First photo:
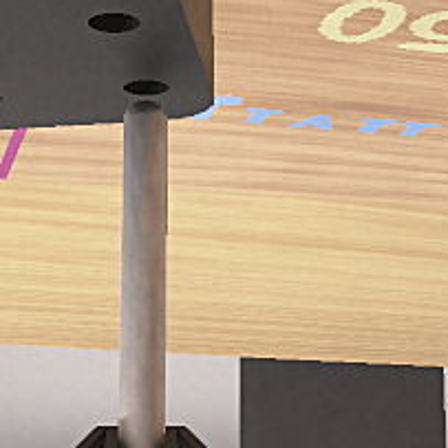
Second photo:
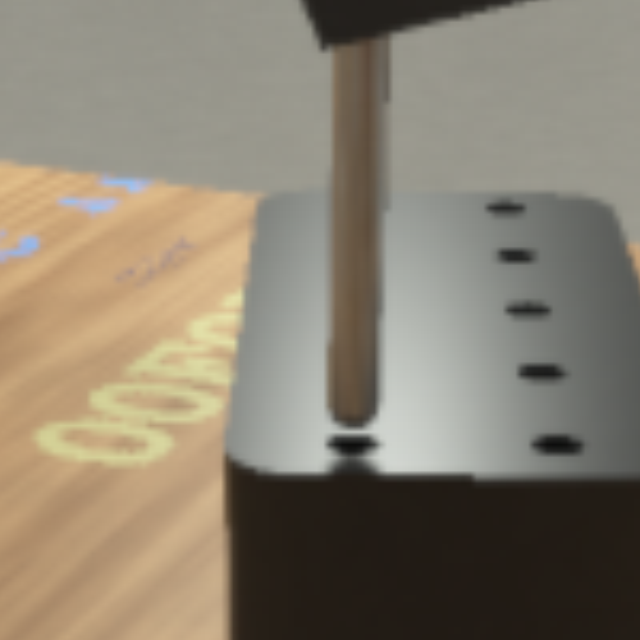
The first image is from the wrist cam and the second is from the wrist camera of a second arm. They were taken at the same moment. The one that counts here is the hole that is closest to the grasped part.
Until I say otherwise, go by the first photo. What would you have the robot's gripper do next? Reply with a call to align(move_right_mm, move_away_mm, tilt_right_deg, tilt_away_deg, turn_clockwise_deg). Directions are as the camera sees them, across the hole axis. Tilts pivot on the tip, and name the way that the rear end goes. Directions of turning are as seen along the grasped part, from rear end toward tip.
align(0.0, 0.0, 1, 1, 0)
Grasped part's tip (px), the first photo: [146, 101]
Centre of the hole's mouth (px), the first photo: [146, 87]
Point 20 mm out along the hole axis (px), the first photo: [146, 224]
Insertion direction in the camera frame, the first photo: [0.00, -0.99, 0.17]
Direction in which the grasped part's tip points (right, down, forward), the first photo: [0.01, -0.98, 0.19]
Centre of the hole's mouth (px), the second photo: [352, 444]
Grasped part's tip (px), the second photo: [352, 427]
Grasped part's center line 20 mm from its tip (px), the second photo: [356, 265]
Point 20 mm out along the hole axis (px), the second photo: [352, 283]
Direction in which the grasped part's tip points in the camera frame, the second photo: [-0.05, 0.90, 0.43]
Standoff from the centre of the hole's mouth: 2.1 mm
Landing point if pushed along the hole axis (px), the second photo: [352, 444]
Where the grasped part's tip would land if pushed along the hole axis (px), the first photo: [146, 87]
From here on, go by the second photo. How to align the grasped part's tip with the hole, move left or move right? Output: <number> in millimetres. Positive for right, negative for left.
0.0
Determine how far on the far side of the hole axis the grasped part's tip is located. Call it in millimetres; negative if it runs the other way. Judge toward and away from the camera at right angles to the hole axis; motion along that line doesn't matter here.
0.0
